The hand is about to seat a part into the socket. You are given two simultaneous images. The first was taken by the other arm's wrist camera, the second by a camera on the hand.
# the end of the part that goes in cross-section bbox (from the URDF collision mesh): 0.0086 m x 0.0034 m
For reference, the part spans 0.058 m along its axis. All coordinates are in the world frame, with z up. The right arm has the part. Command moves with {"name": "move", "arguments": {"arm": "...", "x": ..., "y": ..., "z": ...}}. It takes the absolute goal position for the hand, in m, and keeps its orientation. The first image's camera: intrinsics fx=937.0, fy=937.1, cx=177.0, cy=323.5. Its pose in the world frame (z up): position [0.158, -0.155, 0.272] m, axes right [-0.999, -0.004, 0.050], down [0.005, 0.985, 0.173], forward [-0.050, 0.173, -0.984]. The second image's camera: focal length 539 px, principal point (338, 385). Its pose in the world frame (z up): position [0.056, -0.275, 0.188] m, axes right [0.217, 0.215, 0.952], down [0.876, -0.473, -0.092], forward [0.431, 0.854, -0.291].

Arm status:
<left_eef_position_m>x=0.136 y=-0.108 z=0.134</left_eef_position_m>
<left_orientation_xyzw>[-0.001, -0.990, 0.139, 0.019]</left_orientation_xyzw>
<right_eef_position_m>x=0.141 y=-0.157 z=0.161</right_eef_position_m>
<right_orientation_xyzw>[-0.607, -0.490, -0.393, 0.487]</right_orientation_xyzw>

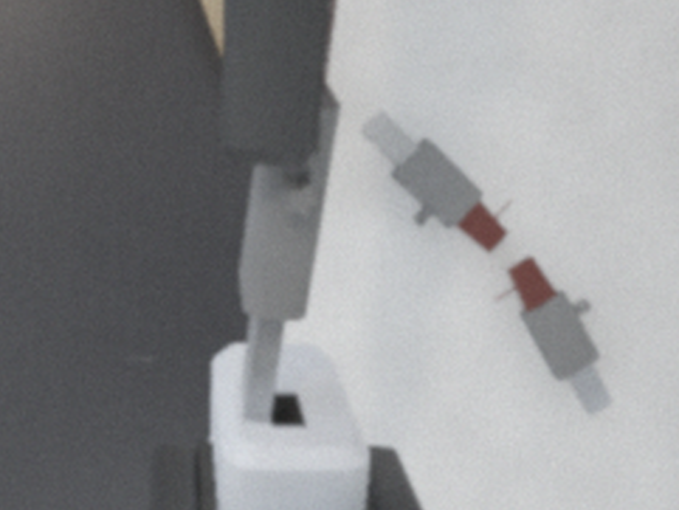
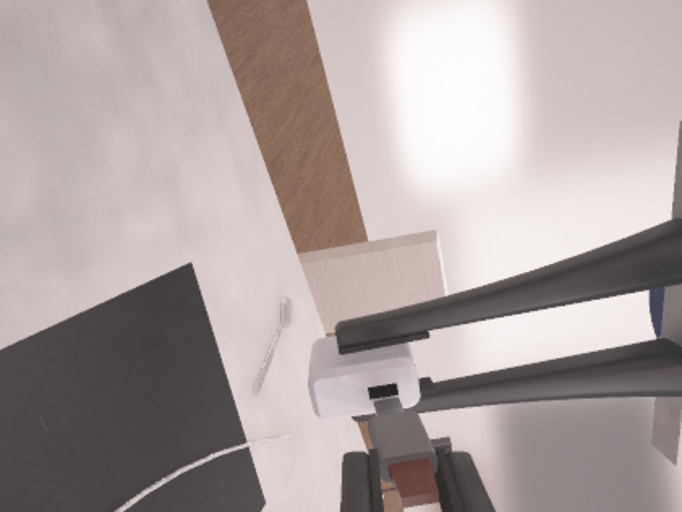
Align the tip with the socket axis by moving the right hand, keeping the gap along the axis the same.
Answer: {"name": "move", "arguments": {"arm": "right", "x": 0.137, "y": -0.157, "z": 0.161}}
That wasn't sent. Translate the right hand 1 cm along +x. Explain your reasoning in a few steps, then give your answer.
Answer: Now at x=0.141 y=-0.157 z=0.161
Move by x=0.010 y=0.000 z=0.000
x: 0.141 + 0.010 = 0.151
y: -0.157 + 0.000 = -0.157
z: 0.161 + 0.000 = 0.161
=> {"name": "move", "arguments": {"arm": "right", "x": 0.151, "y": -0.157, "z": 0.161}}
